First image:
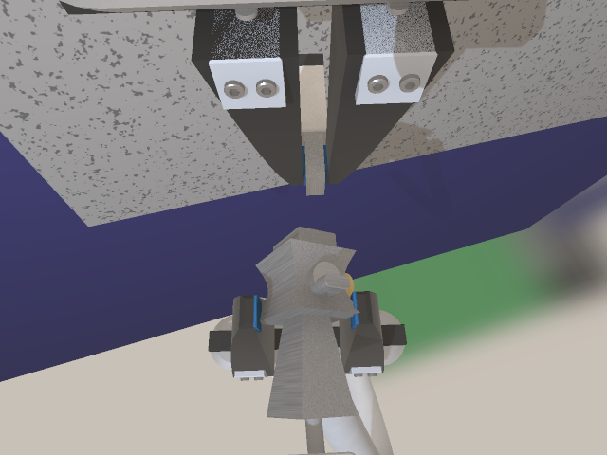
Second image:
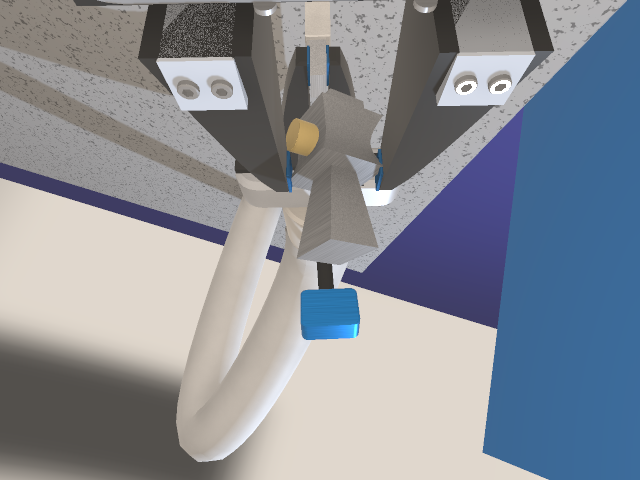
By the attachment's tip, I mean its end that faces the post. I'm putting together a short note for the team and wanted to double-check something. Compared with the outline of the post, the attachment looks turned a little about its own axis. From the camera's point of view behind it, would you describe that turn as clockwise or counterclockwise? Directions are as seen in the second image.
Clockwise

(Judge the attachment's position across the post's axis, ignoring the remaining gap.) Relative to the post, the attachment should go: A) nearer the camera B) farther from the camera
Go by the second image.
B

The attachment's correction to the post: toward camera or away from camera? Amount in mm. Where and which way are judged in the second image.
Away from camera, 8.6 mm.

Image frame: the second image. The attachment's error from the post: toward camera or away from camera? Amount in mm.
Toward camera, 8.6 mm.

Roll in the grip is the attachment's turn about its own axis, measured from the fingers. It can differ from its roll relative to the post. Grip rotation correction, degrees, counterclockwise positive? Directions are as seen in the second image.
+30°

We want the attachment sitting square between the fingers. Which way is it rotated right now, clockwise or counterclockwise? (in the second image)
Right now it's rotated clockwise, by 30°.

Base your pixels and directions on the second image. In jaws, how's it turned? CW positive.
+30°

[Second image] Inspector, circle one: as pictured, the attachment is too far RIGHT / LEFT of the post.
Right
